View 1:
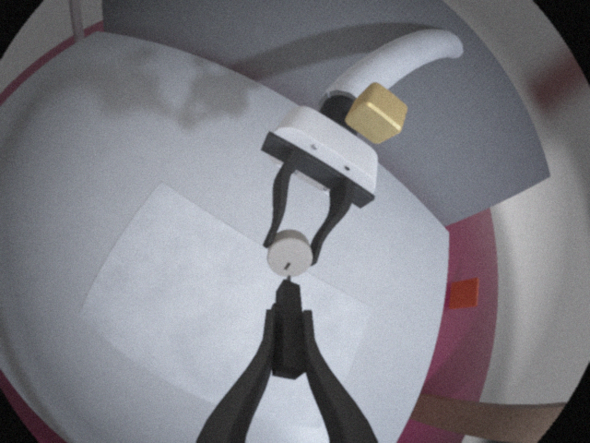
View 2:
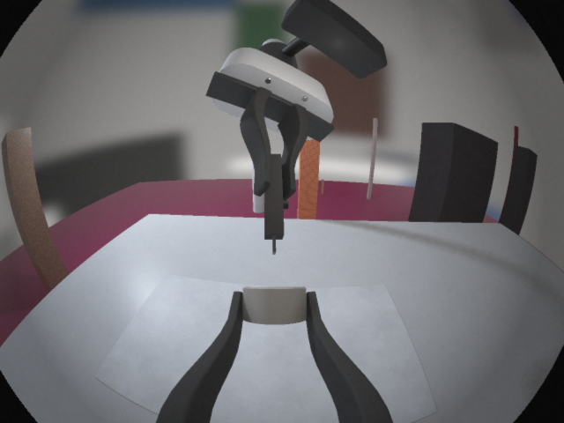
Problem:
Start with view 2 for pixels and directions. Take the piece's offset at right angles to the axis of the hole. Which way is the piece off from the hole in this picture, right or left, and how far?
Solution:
Right, 1.1 mm
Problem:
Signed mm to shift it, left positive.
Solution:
1.1 mm
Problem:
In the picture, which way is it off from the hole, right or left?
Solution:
right
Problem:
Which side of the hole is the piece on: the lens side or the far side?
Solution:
the lens side
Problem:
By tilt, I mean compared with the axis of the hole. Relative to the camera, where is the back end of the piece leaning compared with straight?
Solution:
Away from the camera
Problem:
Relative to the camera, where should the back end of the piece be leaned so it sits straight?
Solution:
Toward the camera
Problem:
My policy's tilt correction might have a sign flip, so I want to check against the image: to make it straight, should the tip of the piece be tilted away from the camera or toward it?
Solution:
The tip should be tilted away from the camera.
